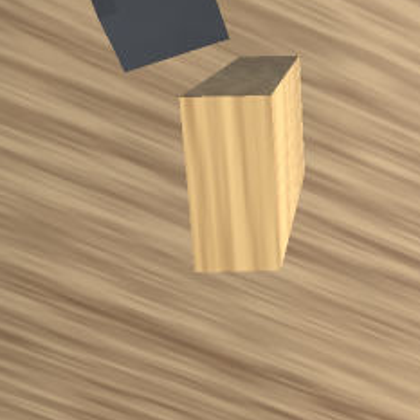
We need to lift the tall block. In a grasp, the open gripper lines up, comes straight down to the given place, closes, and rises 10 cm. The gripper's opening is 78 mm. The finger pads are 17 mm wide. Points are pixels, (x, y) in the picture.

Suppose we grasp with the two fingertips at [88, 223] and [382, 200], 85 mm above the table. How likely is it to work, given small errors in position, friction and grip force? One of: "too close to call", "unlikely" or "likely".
likely
